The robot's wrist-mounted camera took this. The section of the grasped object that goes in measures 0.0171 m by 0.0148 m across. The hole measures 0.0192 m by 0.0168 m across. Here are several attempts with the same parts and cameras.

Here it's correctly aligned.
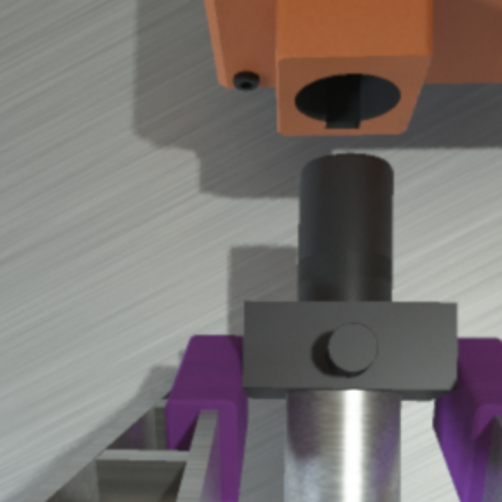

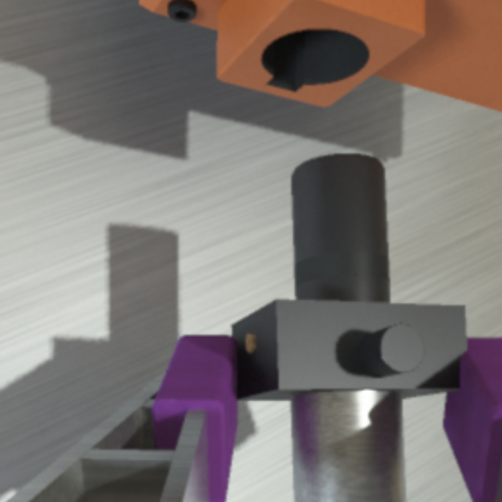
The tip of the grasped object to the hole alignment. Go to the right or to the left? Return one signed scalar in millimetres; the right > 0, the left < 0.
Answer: -3.8
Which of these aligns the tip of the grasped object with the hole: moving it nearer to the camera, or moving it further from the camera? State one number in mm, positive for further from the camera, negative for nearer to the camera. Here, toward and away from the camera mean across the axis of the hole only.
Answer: -3.5
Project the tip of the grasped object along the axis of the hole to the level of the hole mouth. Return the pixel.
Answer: (338,69)

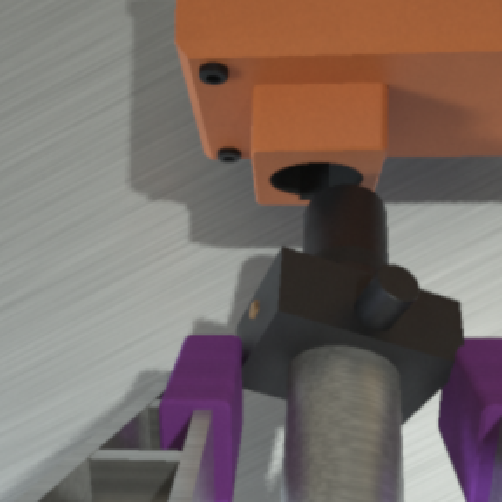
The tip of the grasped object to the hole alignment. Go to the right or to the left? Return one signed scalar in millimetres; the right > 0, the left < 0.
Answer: -5.3
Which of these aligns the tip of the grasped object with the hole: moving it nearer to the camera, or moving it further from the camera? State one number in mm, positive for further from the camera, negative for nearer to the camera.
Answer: -0.9
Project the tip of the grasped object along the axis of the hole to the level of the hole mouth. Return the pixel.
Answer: (345,181)

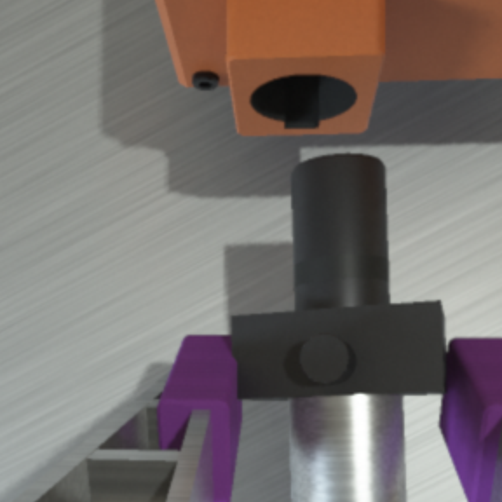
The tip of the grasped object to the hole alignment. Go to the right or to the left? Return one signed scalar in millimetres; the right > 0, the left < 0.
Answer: -5.4
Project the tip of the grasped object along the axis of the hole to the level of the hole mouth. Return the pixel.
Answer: (337,100)

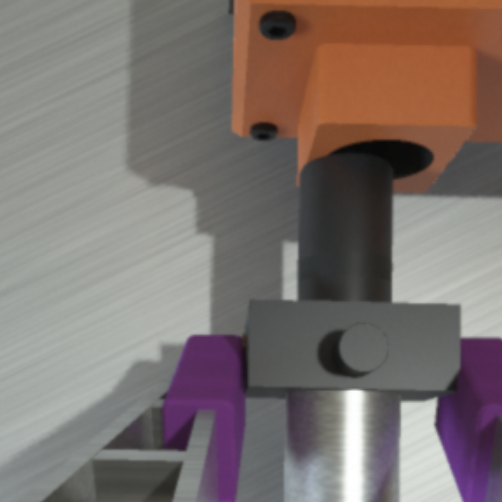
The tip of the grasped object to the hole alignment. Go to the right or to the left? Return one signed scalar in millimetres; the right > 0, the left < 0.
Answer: 4.9
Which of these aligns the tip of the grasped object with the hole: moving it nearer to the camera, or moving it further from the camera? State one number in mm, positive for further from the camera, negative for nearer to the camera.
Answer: -2.5
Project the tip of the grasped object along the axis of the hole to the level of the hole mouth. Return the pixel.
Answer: (345,169)
